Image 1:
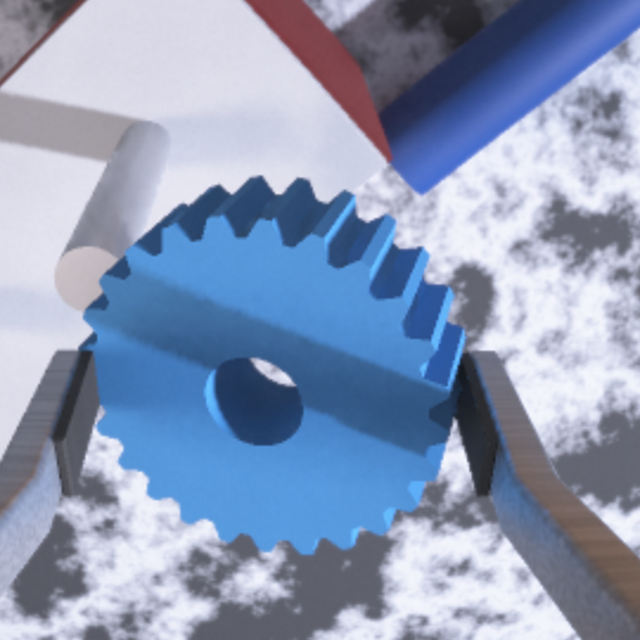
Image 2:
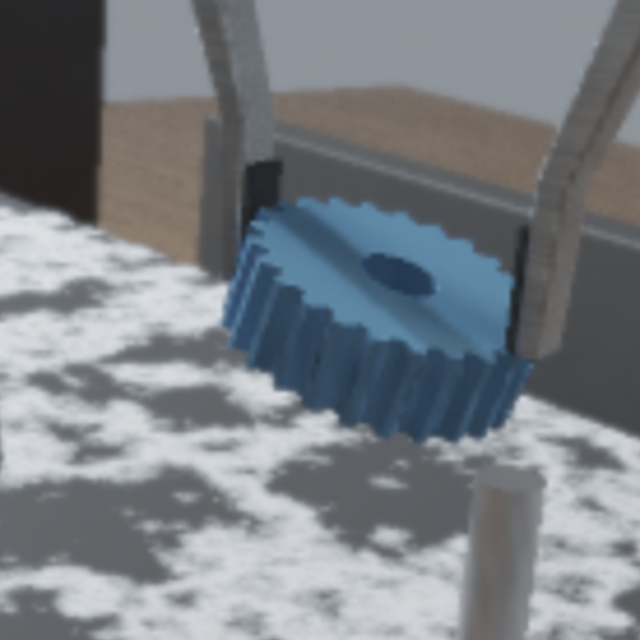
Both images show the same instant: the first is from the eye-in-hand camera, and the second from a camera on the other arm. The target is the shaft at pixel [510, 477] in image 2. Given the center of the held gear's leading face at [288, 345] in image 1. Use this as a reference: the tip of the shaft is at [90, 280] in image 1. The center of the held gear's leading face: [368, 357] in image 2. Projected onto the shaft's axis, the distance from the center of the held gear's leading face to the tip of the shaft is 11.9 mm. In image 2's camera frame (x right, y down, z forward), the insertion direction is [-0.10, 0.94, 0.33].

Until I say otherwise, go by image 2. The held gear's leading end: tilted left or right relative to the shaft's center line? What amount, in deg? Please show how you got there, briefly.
Leading end at [368, 357]
10 mm back along its center line: [388, 306]
If it were straight, that would be at [374, 299]
The difference has a component of 15.4 px right
At about 6.09 px/mm, that's 15.4 / 6.09 = 2.5 mm
Its tail end leans asin(2.5 / 10) = 14° that way, so its leading end points left
Answer: 14° left
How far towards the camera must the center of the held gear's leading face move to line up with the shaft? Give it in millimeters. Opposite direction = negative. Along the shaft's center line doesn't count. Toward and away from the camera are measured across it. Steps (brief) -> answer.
Image 2: leading end at [368, 357], shaft at [510, 477]
Image 1: leading end at [288, 345], shaft at [90, 280]
Let g be the gap along the axis, d the offset away from image 2's camera, and s the offset to the right in image 2
s ≈ -25.0 mm
In image 2 it looks 17.2 mm out along the axis: 0.94 g + 0.35 d + 0.02 s = 17.2
In image 1 it looks 29.8 mm across the axis (right is positive): 0.79 d - 0.61 s = 29.8
Solving: g = 12.0 mm, d = 18.4 mm
Answer: 18.4
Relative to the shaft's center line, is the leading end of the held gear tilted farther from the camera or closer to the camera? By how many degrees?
9° farther
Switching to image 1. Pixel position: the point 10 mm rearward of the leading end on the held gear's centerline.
[267, 380]
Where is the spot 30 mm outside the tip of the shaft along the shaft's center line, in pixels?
[49, 386]
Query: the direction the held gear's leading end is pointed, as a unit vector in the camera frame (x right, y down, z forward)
[0.29, -0.50, 0.82]
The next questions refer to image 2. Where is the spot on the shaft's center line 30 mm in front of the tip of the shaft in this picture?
[532, 297]
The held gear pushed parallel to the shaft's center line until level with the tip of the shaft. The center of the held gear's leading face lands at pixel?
[362, 423]
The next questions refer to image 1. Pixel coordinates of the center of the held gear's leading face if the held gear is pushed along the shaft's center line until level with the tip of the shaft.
[288, 306]
